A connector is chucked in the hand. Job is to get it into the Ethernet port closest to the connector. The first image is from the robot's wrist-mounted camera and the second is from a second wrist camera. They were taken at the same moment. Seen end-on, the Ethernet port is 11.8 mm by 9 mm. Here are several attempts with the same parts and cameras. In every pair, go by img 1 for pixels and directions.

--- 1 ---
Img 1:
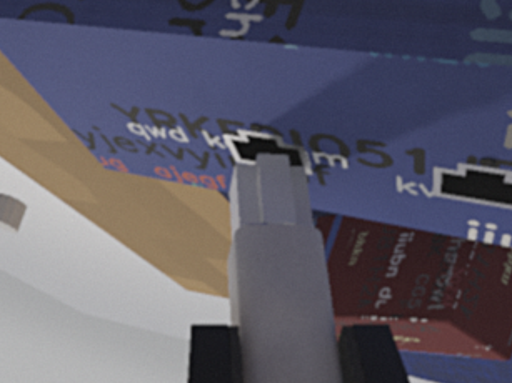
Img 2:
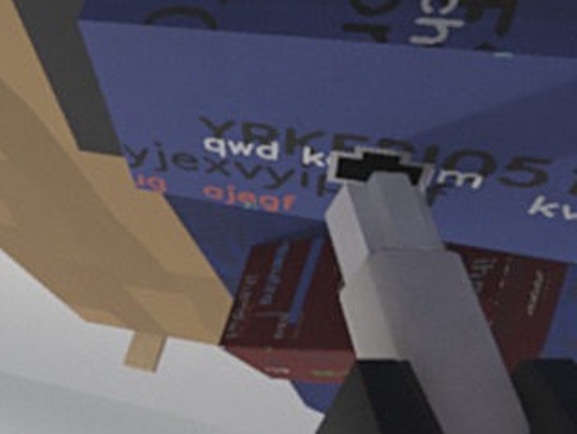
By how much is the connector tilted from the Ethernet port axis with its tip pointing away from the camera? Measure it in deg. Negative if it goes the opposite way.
26

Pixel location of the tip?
(266, 179)

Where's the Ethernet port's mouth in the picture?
(268, 154)

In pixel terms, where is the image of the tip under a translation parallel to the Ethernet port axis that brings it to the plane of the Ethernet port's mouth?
(272, 162)

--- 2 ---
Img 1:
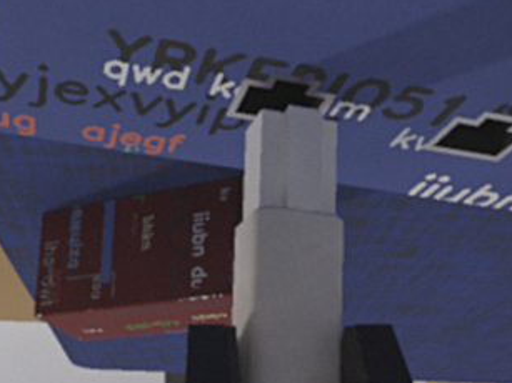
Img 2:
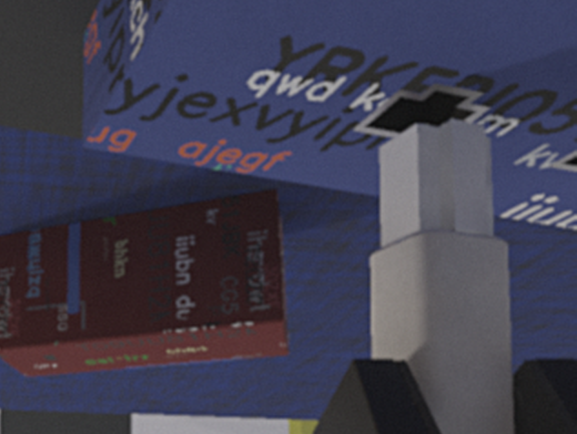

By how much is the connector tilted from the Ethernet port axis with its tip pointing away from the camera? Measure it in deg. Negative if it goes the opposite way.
-6

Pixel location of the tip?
(290, 125)

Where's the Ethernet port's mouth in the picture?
(279, 105)

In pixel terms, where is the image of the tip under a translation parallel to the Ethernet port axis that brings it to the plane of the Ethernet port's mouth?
(290, 105)

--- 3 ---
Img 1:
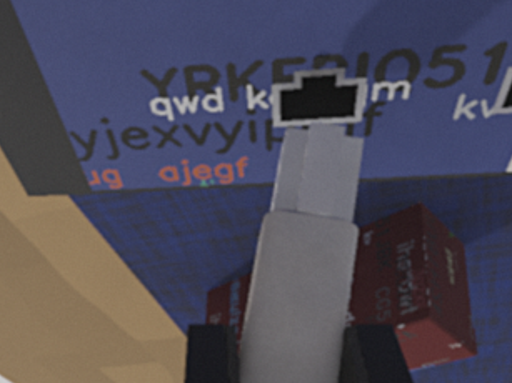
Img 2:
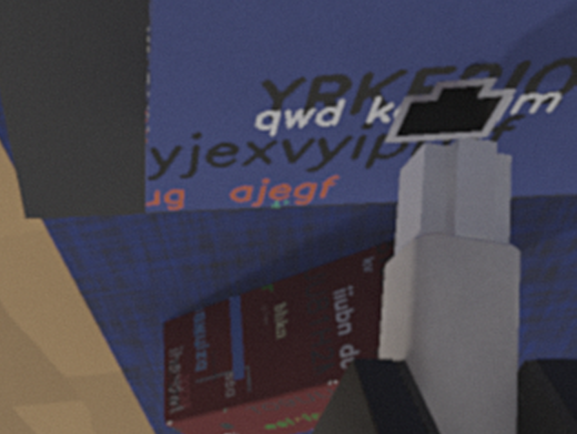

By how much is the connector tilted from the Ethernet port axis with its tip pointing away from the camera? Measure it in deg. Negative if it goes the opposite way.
-6

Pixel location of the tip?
(321, 144)

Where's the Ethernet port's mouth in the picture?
(317, 103)

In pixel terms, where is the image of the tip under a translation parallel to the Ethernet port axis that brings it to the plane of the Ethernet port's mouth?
(320, 110)

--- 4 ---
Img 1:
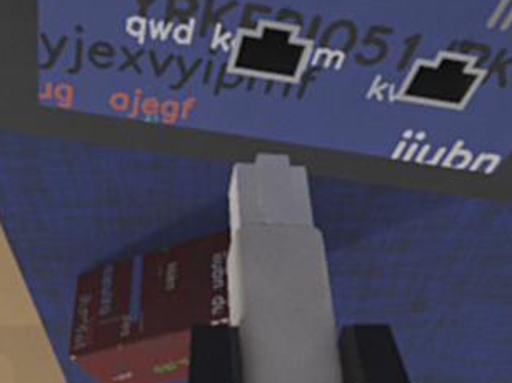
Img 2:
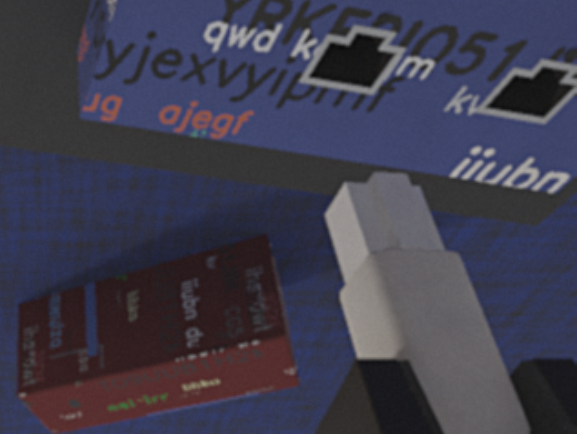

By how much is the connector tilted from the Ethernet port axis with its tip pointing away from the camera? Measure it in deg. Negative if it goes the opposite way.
1

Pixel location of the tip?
(266, 179)

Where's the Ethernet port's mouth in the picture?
(269, 56)

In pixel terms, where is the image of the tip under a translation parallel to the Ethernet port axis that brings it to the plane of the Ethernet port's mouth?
(260, 70)

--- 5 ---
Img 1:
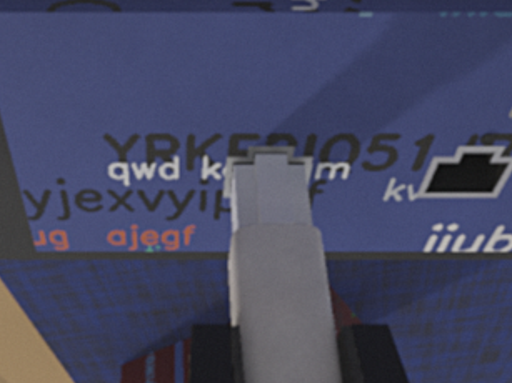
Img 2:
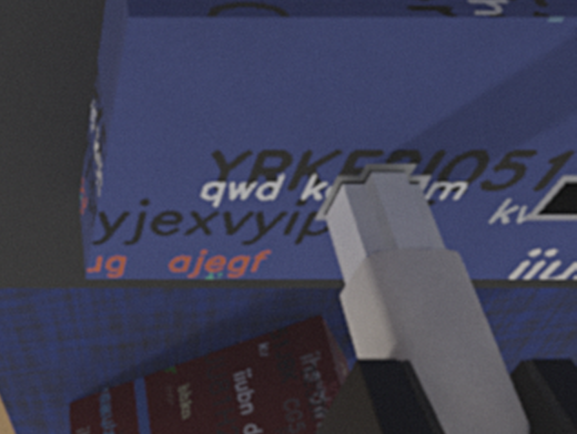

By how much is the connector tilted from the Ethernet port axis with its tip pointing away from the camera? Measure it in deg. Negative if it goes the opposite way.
0

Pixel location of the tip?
(266, 178)

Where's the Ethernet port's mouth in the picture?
(266, 178)

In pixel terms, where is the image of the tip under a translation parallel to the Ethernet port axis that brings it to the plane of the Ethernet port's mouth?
(266, 178)
